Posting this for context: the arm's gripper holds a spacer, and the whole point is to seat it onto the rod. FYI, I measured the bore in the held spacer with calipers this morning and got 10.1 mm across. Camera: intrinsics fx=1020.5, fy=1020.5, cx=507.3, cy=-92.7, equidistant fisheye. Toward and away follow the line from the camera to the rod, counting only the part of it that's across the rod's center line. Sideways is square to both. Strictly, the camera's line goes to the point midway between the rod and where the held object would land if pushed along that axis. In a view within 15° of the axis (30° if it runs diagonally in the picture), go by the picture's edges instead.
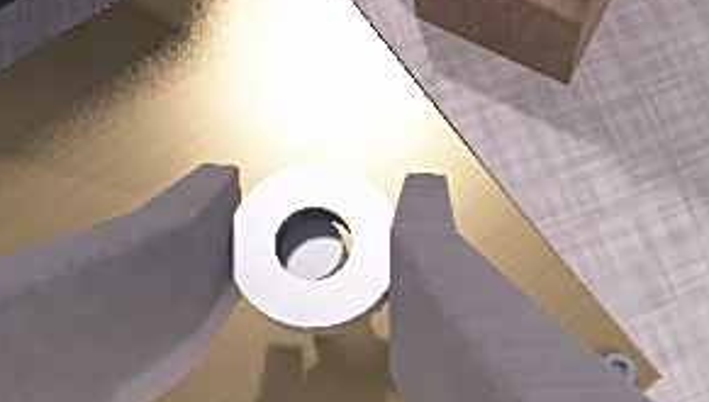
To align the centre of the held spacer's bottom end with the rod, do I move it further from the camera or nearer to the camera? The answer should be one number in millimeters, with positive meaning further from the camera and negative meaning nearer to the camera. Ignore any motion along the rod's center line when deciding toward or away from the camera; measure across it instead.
+2.1
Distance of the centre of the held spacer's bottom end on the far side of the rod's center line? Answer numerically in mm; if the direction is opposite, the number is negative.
-2.1
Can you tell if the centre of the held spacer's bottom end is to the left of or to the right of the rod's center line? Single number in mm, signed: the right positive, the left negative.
+0.8
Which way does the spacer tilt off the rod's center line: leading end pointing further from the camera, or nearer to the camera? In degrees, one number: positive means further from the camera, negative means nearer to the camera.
-3.0
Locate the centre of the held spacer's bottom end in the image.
[318, 254]
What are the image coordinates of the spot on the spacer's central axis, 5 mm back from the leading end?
[313, 243]
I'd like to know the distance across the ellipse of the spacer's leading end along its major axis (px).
167
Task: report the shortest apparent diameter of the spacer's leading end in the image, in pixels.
157
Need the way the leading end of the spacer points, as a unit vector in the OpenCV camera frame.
[-0.03, 0.60, 0.80]
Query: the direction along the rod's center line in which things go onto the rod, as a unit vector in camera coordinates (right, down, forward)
[-0.04, 0.55, 0.83]
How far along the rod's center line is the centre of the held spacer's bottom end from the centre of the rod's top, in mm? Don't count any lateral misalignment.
0.7 mm
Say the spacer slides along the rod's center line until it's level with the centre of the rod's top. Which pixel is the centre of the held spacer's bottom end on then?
[319, 256]
